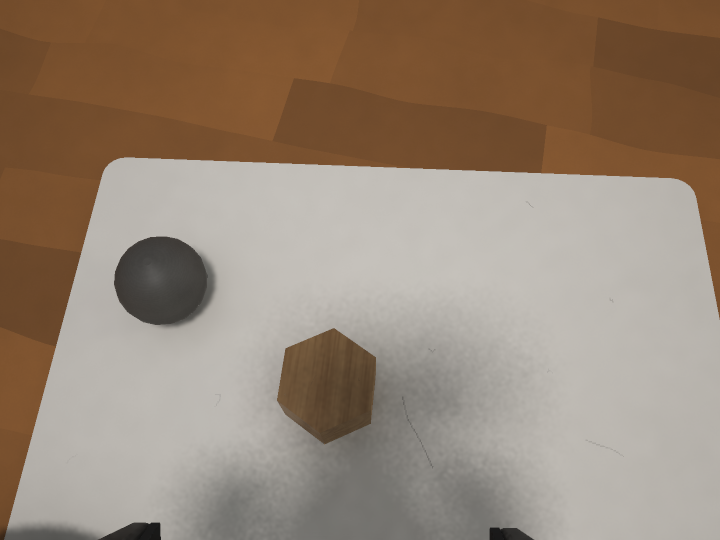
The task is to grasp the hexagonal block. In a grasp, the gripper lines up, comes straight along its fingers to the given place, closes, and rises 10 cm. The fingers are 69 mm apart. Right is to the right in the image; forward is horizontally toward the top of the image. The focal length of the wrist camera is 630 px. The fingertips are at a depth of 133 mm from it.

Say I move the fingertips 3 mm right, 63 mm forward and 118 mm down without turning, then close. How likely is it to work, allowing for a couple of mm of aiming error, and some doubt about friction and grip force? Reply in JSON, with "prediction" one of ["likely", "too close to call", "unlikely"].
{"prediction": "likely"}

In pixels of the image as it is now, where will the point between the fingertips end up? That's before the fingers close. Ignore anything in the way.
[353, 384]

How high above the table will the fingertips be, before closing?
10 mm
